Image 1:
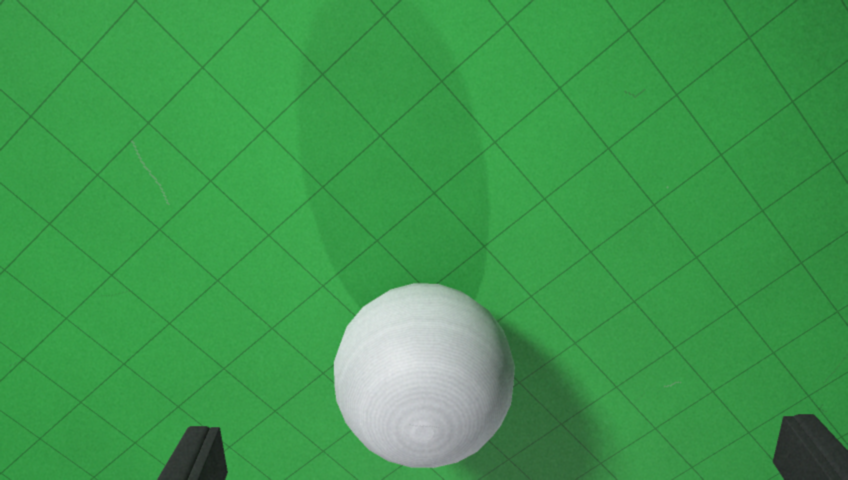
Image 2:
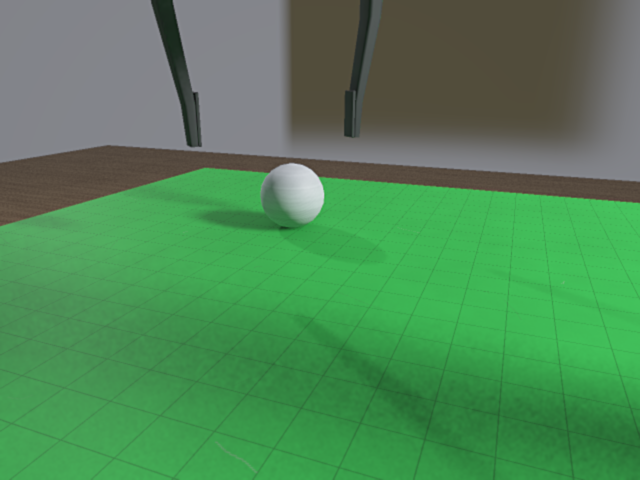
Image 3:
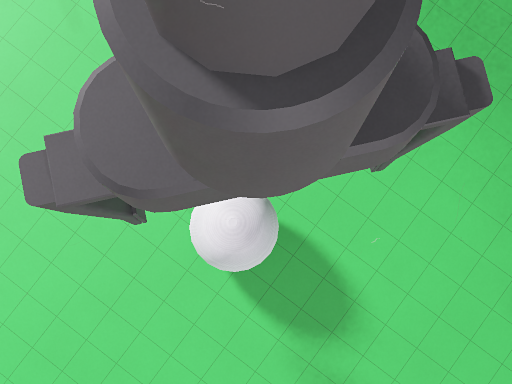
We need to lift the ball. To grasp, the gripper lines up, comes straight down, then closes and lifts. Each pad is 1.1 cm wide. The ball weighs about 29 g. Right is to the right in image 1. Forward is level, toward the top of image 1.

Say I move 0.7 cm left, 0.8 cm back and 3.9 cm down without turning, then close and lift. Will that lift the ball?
Yes
